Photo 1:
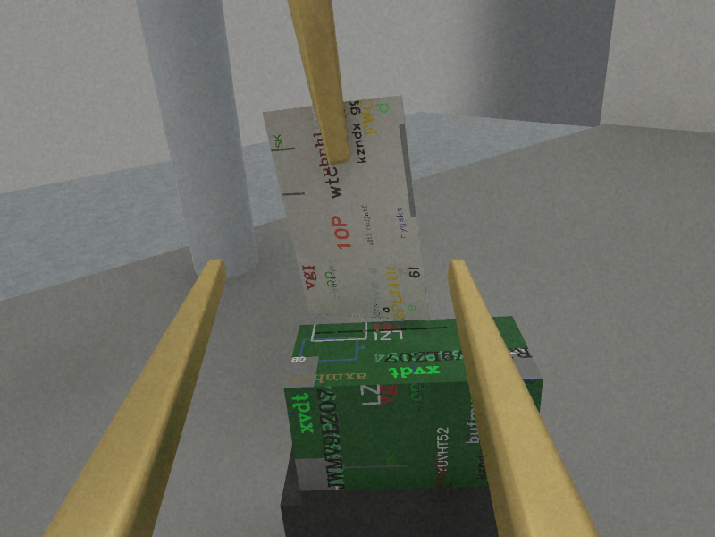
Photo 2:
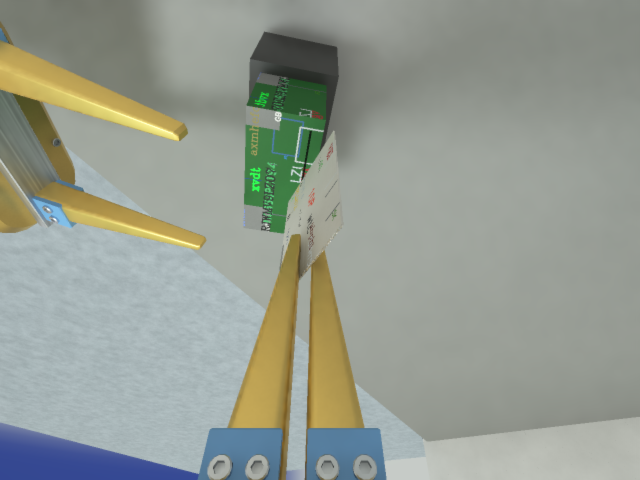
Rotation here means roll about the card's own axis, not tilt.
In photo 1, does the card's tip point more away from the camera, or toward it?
Away
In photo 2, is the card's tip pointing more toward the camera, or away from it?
Away
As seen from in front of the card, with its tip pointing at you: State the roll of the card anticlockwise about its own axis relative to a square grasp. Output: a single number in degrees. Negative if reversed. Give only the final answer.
31
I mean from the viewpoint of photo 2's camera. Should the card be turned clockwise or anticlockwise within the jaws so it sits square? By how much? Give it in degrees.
Anticlockwise, 31°
